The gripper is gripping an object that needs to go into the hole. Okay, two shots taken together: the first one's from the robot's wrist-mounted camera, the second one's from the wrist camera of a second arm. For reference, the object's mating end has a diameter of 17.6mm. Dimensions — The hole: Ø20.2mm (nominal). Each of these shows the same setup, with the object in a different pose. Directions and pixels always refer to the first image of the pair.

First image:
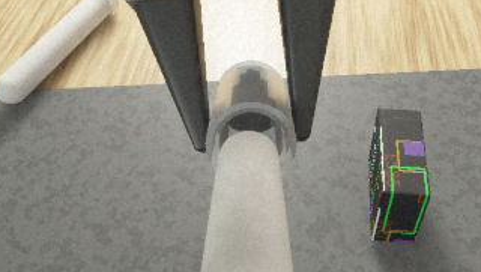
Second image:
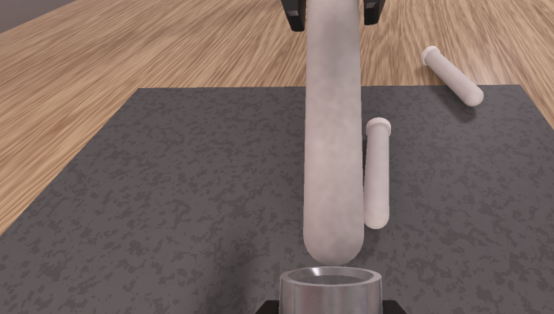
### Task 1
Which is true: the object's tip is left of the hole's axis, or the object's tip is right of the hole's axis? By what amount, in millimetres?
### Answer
left, 1 mm

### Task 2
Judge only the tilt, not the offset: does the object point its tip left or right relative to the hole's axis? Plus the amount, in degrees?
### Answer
0 degrees

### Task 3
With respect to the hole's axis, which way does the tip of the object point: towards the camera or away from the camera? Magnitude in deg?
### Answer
0 degrees

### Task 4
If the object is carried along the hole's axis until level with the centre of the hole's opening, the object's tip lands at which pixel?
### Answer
(248, 146)

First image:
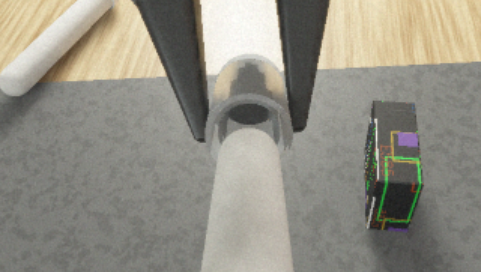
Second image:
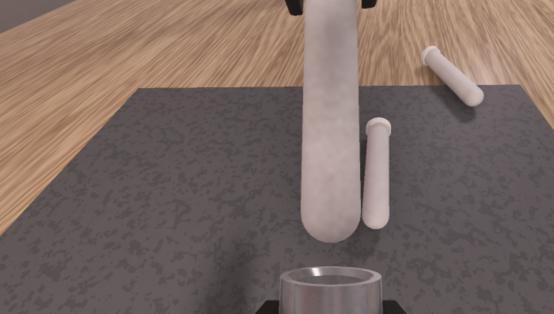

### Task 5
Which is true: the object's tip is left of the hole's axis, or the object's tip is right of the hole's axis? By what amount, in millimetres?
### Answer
0 mm

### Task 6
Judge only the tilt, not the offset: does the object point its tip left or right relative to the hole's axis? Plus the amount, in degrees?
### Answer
0 degrees

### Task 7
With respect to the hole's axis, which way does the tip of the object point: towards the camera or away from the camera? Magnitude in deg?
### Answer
0 degrees

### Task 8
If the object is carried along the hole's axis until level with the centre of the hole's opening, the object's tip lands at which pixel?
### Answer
(249, 135)

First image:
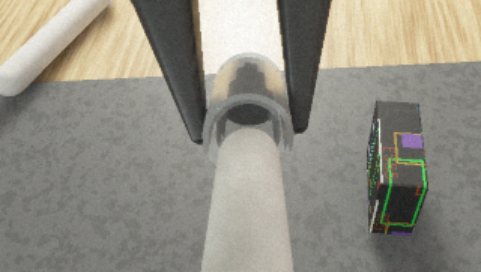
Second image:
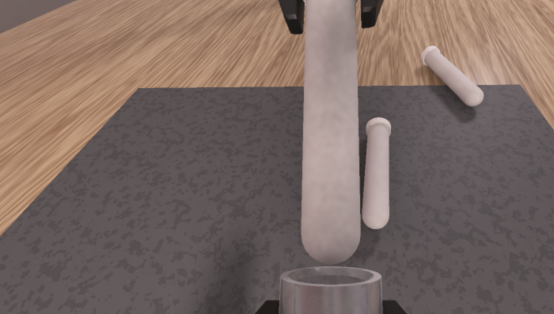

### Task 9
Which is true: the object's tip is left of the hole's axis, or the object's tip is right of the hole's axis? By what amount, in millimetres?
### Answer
0 mm

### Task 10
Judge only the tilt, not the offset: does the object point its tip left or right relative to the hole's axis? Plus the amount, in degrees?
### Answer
0 degrees

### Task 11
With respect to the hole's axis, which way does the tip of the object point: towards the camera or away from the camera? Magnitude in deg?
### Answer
0 degrees

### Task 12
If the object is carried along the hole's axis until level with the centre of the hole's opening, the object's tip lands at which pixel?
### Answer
(248, 143)

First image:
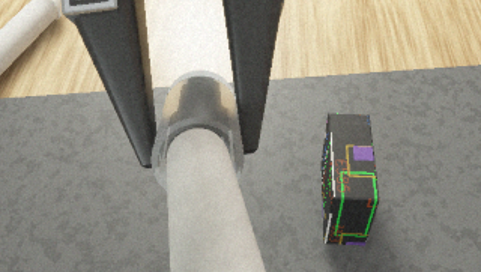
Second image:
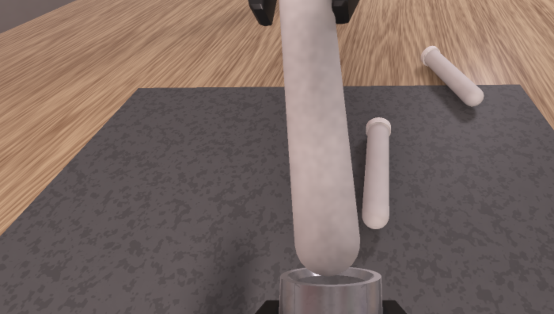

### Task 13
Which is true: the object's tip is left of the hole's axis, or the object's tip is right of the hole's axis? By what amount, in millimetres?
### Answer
left, 1 mm

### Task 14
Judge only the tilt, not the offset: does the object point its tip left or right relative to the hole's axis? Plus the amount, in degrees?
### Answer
left, 5 degrees

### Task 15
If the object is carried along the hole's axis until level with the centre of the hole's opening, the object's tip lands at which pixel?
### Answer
(195, 145)
